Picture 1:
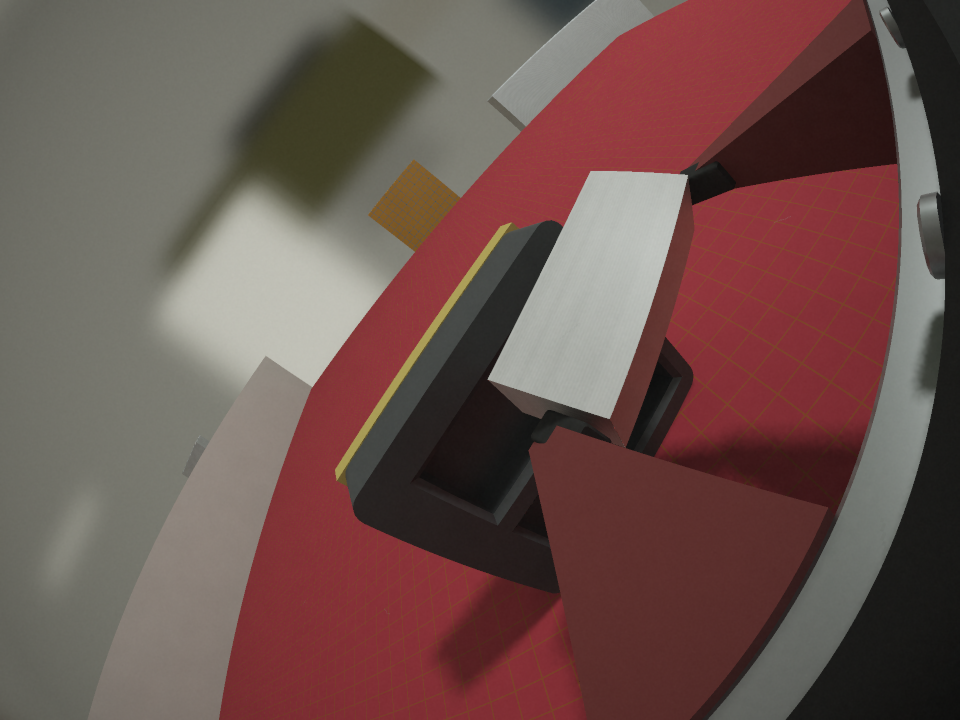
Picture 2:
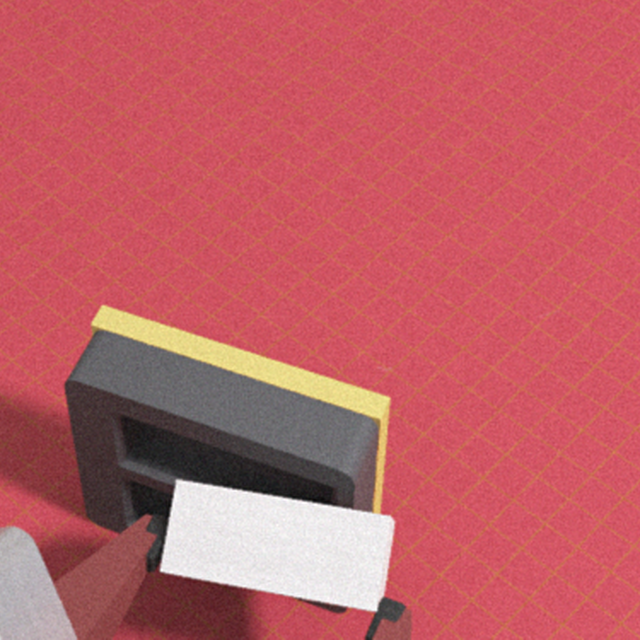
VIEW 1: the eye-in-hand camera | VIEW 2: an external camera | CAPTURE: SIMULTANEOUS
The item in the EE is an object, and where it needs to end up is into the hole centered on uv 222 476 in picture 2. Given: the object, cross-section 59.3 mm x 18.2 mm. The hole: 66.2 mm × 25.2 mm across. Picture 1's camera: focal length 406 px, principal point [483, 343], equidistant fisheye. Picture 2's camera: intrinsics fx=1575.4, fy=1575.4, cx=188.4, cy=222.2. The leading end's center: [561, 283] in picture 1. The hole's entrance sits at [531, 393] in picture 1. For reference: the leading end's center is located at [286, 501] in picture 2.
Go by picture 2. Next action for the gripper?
Tilt the object's tail end 15.8° left and 25.1° to the near side, pivoting on its leading end. Move the object 19.2 mm left and 20.1 mm to the far side. Then push it straight in.
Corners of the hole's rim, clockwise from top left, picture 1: [564, 260], [621, 317], [496, 517], [421, 480]
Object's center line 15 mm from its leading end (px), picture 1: [621, 293]
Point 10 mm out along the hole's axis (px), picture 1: [552, 402]
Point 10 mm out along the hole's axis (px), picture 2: [209, 504]
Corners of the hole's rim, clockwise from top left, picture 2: [117, 416], [330, 490], [328, 536], [123, 464]
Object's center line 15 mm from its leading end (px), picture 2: [277, 555]
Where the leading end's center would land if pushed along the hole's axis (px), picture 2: [298, 474]
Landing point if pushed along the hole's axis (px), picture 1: [540, 284]
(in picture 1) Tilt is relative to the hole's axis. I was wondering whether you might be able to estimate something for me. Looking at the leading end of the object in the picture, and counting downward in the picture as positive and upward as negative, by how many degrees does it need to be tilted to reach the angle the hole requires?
+3.0°
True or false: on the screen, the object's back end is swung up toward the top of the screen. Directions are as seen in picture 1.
False
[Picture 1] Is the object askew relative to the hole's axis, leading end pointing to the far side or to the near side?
Near side
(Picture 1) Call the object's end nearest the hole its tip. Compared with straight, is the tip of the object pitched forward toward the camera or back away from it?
The tip is pitched forward toward the camera.
